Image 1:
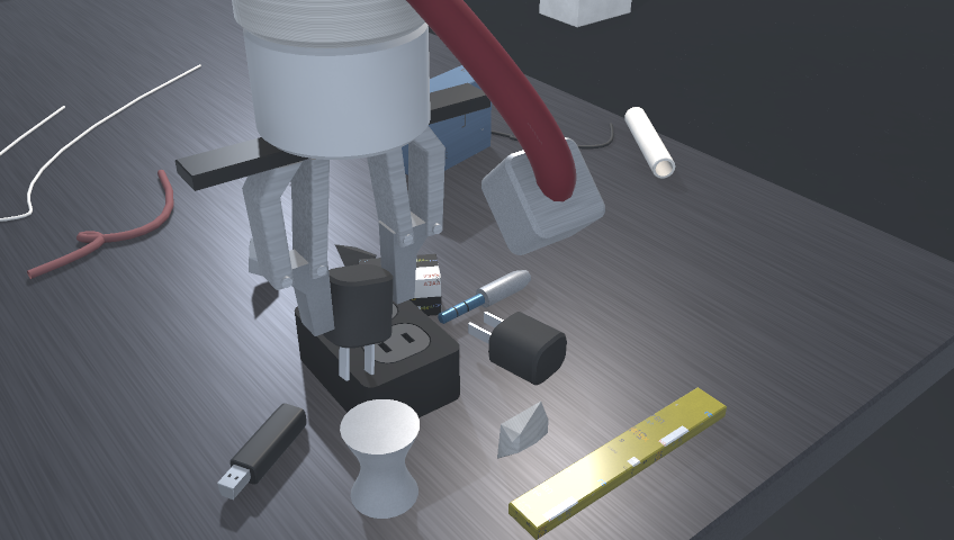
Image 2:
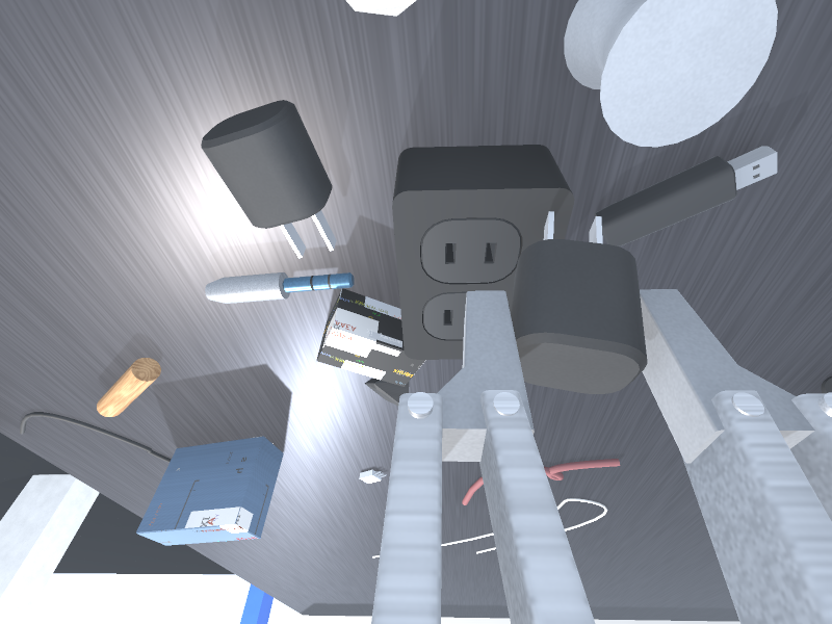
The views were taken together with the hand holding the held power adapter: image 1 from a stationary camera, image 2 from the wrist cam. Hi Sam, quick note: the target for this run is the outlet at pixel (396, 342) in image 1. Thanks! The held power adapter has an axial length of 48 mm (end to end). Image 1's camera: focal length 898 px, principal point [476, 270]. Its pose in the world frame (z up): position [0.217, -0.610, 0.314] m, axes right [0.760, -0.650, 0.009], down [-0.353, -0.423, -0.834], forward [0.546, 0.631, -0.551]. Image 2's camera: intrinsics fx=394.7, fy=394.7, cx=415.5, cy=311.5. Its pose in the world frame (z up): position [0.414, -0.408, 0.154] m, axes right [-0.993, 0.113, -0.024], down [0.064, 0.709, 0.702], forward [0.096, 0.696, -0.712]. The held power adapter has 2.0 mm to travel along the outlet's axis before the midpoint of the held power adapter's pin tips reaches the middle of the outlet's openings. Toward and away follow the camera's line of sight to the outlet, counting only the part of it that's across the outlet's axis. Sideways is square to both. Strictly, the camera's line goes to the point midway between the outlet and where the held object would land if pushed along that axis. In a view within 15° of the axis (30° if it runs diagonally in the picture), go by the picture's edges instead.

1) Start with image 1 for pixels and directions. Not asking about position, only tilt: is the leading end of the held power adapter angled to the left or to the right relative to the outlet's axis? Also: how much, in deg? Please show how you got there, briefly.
Leading end at [356, 375]
30 mm back along its center line: [357, 312]
If it were straight, that would be at [352, 321]
The difference has a component of 5.9 px to the right
At about 2.34 px/mm, that's 5.9 / 2.34 = 2.5 mm
Its back end leans asin(2.5 / 30) = 5° that way, so its leading end points to the left
Final answer: left, 5°
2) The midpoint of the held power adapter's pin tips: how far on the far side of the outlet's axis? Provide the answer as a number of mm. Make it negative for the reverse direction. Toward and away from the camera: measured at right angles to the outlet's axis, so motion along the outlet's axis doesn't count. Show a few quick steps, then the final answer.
Image 1: leading end at [356, 375], outlet at [396, 342]
Image 2: leading end at [571, 221], outlet at [470, 253]
Let g be the gap along the axis, d the offset away from image 1's camera, and s the offset to the right in image 1
s ≈ -19.0 mm
In image 1 it looks -13.7 mm out along the axis: 0.79 g + 0.61 d + 0.02 s = -13.7
In image 2 it looks 29.9 mm across the axis (right is positive): -0.61 d - 0.79 s = 29.9
Solving: g = 2.0 mm, d = -24.4 mm
Final answer: -24.4
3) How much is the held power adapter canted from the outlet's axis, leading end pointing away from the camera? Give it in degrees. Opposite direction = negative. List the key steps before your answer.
Leading end at [356, 375]
30 mm back along its center line: [357, 312]
If it were straight, that would be at [352, 321]
The difference has a component of 11.0 px further from the camera
At about 1.37 px/mm, that's 11.0 / 1.37 = 8.0 mm
Its back end leans asin(8.0 / 30) = 15° that way, so its leading end points nearer to the camera
Final answer: -15
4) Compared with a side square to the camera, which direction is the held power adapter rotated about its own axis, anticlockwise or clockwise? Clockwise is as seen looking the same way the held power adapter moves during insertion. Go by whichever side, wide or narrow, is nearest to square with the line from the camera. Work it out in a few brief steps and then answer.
Across its leading end, its midline runs from [342, 378] to [370, 372]
Square to the camera, that would run from [340, 375] to [372, 375]
So it's rolled about 30° anticlockwise
Final answer: anticlockwise
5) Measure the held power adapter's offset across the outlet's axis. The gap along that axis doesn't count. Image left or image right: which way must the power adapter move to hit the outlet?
Image right
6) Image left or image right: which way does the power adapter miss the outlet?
Image left
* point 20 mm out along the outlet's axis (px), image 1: [394, 308]
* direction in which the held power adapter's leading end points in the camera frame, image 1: [-0.06, 0.95, 0.30]
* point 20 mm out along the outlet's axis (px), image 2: [475, 295]
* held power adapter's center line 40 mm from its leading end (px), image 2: [571, 339]
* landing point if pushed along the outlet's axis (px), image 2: [570, 217]
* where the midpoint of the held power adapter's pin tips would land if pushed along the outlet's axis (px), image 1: [357, 379]
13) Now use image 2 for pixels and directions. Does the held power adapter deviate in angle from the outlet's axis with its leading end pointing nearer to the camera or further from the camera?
nearer
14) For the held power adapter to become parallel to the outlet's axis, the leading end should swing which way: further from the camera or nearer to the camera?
further
